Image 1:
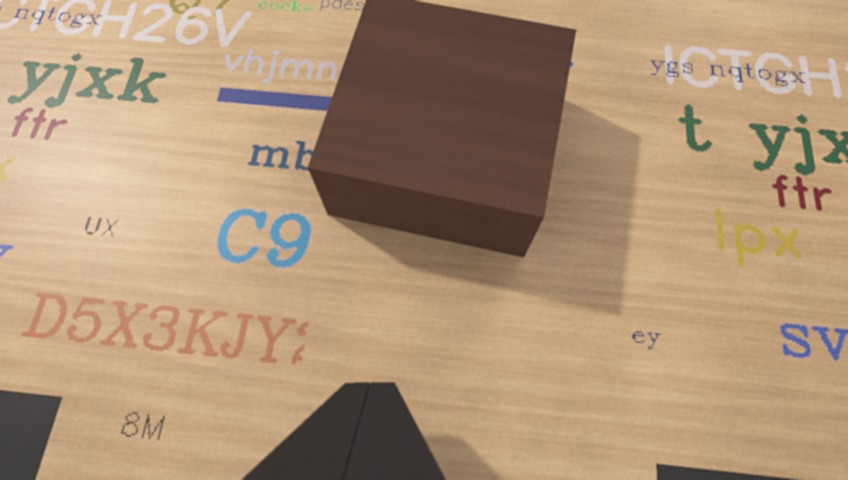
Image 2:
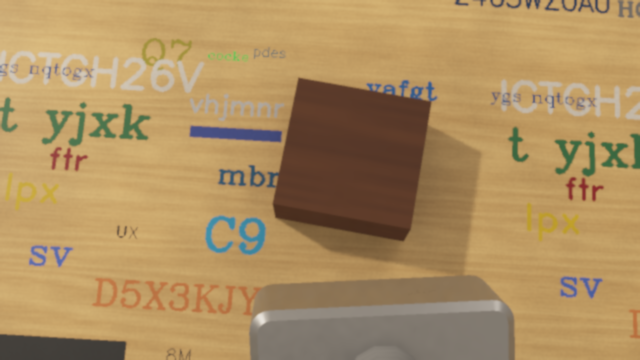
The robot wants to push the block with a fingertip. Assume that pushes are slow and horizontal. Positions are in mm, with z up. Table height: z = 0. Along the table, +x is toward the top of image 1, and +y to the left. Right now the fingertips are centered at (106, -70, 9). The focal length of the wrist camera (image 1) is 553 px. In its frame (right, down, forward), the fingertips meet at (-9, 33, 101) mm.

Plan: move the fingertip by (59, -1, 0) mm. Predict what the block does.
It slides, and turns clockwise by about 25° (seen from above).
